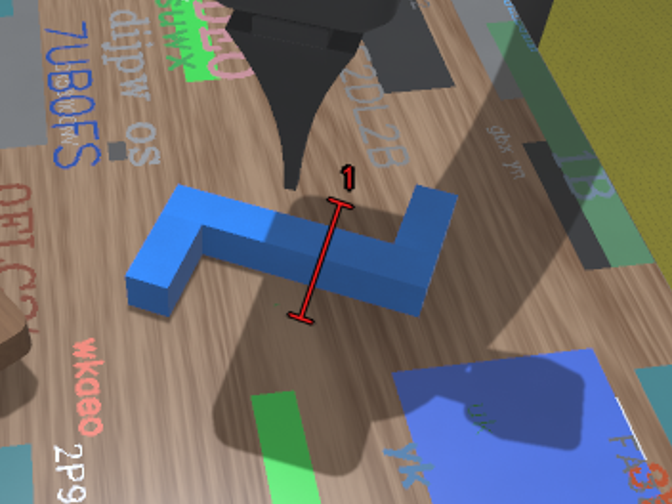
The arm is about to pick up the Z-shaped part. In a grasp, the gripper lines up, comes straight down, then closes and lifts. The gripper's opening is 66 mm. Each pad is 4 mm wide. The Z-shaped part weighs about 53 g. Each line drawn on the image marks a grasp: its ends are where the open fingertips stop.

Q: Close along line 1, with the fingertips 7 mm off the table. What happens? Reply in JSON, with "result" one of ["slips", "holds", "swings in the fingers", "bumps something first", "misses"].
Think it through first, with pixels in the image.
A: Open fingertips: [300, 318] and [340, 203]
Way in: clear.
The fingers overlap it by 10 mm from their tips.
Width at the pads: 17 mm
Once gripped, the pads press on it head-on.
Weight: about 53 g
Center of mass: [295, 249], 11 mm horizontally from the middle of where it's gripped
The pads can hold that.
Answer: {"result": "holds"}
